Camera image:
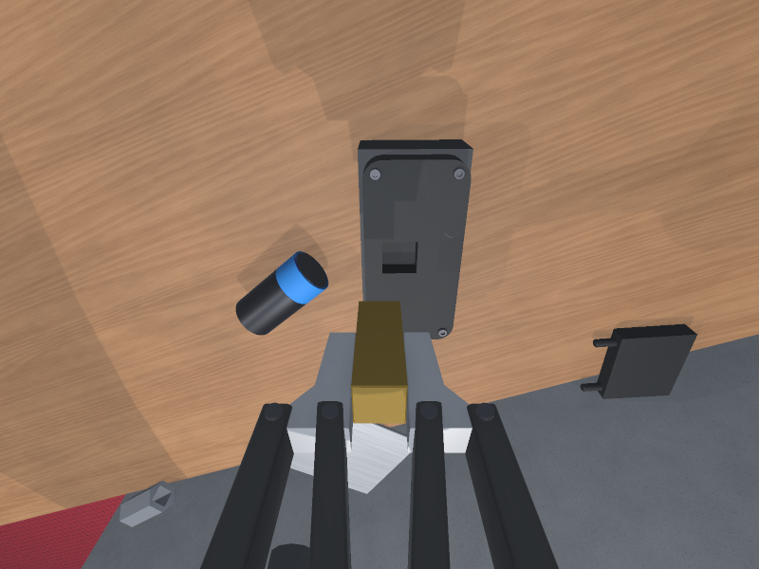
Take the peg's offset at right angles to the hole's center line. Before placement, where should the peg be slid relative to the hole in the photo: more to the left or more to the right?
It should be slid more to the right.

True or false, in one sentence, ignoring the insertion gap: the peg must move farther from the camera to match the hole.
False, it must not move farther from the camera.

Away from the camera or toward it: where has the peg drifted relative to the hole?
Away from it

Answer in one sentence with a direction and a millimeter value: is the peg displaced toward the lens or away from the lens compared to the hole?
It is displaced 8.1 mm away from the lens.
